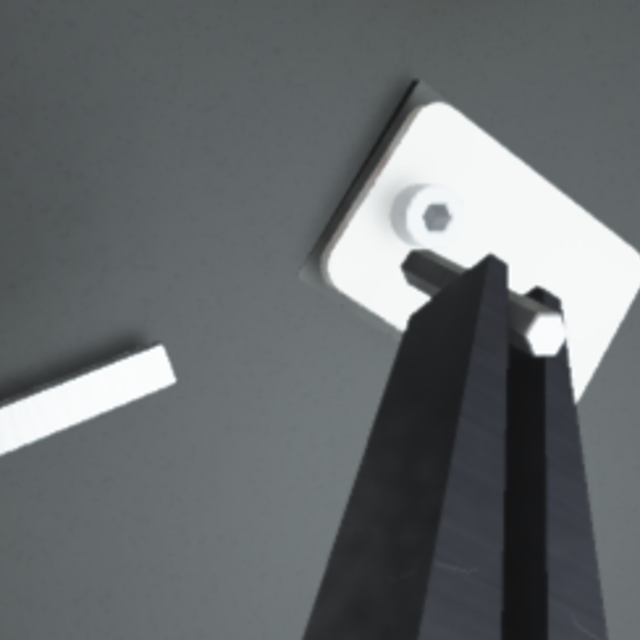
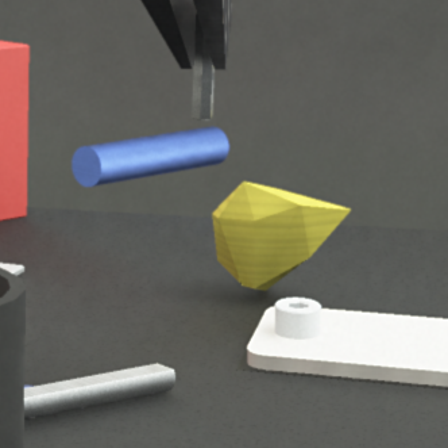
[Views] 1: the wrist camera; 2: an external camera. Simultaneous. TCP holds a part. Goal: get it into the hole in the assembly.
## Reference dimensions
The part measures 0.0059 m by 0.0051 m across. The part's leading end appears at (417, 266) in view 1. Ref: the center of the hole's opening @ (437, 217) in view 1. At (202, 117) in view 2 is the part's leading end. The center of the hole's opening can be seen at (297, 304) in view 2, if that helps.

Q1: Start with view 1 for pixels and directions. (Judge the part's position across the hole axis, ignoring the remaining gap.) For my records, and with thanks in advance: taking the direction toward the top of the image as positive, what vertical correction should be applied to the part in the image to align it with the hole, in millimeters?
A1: +8.3 mm
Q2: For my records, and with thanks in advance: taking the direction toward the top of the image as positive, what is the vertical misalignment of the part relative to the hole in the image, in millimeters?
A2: -8.3 mm
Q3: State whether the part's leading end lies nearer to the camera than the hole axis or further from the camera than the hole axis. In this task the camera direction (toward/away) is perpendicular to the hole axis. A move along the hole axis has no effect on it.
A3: Nearer
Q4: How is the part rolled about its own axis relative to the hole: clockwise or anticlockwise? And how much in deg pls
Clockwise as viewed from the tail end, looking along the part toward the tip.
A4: Anticlockwise, 1°
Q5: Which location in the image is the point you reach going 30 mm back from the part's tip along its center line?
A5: (518, 320)
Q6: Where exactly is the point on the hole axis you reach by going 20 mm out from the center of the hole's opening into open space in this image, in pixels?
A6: (486, 223)
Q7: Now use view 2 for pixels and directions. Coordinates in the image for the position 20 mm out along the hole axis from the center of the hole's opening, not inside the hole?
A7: (299, 236)
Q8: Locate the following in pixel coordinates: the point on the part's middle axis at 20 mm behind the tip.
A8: (205, 46)
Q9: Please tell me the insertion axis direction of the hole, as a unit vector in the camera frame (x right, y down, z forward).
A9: [0.01, 0.98, 0.21]
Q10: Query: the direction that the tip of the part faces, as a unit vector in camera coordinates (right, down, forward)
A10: [0.00, 0.94, 0.34]
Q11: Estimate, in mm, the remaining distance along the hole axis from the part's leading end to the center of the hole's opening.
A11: 57.1 mm
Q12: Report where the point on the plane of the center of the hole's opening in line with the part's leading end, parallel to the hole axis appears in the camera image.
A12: (199, 319)
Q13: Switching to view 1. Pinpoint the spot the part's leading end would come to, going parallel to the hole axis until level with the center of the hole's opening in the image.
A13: (280, 238)
